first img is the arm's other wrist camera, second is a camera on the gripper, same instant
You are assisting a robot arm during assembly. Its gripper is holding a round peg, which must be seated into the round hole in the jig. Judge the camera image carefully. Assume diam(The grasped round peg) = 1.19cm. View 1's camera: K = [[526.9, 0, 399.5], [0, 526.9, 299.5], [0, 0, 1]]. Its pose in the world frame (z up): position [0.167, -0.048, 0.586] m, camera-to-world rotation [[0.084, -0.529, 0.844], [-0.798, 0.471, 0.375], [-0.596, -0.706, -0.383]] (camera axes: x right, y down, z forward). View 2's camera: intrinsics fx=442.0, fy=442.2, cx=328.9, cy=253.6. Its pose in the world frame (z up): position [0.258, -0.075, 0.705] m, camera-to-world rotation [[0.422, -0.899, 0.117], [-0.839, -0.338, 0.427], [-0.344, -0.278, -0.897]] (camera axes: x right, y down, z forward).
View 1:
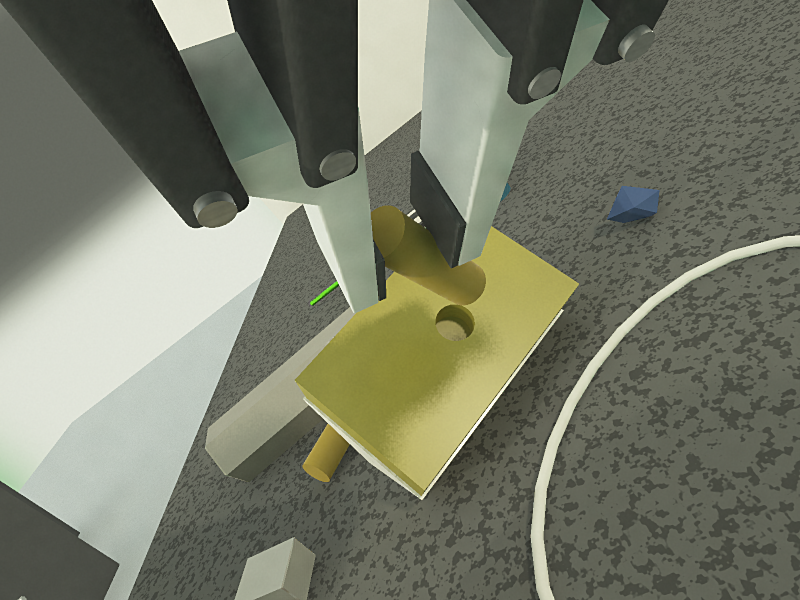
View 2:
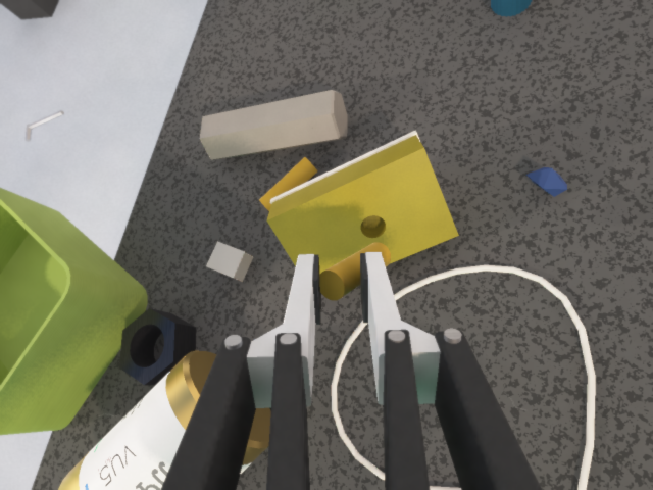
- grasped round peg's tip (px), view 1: [465, 283]
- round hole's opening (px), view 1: [455, 322]
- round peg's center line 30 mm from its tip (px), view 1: [403, 245]
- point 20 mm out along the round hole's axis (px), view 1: [461, 295]
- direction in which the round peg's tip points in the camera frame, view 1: [0.55, 0.25, 0.79]
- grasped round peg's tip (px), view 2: [378, 255]
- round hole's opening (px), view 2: [373, 227]
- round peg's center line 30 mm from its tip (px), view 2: [342, 278]
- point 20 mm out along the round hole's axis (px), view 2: [376, 246]
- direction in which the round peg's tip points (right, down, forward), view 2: [0.55, -0.29, 0.79]
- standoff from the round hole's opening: 28 mm
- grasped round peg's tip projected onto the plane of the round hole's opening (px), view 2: [373, 227]
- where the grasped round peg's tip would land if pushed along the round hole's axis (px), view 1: [455, 322]

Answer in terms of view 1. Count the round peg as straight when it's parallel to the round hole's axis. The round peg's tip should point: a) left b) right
a

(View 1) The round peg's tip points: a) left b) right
b

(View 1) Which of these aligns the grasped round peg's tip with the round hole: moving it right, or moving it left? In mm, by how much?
0 mm

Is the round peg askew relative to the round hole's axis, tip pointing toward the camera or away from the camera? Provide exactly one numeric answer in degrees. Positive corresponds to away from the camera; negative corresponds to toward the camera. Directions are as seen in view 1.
16

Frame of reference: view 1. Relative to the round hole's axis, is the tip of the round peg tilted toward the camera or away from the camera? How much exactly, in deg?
away, 16°
